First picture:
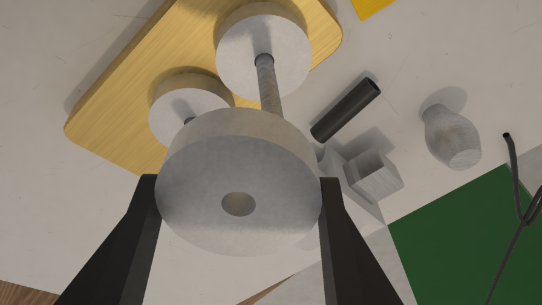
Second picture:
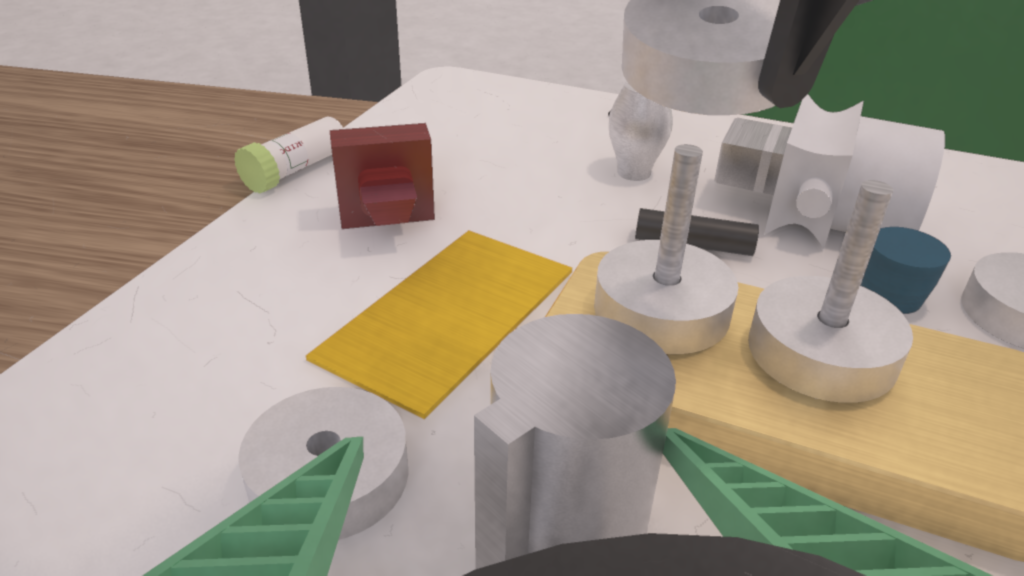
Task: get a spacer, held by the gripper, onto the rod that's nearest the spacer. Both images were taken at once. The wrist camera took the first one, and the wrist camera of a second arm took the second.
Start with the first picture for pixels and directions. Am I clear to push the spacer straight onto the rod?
Not yet. Swing the spacer's tail end 5.9 deg to the right and 8.4 deg away from the viewer, pivoting on its leading end. Shift the spacer 11.9 mm to the right and 8.0 mm away from the viewer. Then push it straight on.

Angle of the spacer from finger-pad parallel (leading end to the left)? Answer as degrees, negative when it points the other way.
-0.9
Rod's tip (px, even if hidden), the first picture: (274, 124)
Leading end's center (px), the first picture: (242, 172)
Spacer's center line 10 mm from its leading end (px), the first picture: (239, 195)
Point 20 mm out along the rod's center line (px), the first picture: (280, 163)
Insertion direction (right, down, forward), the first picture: [-0.09, -0.70, 0.71]
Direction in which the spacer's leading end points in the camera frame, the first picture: [0.02, -0.60, 0.80]
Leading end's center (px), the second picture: (711, 66)
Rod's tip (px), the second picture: (688, 150)
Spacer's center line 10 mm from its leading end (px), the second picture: (716, 28)
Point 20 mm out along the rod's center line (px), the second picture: (700, 82)
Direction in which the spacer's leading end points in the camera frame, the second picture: [0.06, 0.70, 0.71]
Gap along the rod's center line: 29.5 mm
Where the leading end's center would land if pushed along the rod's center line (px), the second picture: (692, 173)
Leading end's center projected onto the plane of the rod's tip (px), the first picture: (239, 110)

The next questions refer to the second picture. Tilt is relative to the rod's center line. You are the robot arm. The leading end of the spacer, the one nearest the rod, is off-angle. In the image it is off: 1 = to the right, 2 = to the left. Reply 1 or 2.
1

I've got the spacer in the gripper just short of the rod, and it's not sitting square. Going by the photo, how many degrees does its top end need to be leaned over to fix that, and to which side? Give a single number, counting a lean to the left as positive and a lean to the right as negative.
-2.2°

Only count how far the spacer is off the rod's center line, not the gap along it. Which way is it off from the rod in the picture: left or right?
Right

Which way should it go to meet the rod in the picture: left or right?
Left
